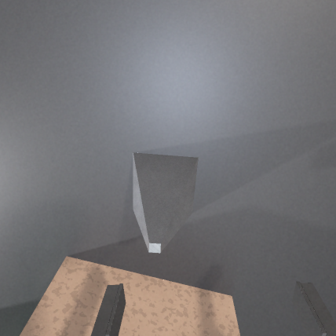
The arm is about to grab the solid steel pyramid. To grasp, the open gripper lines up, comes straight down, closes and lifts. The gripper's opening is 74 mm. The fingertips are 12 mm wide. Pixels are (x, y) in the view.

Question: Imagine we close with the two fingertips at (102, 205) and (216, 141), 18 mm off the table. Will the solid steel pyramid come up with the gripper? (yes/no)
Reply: no
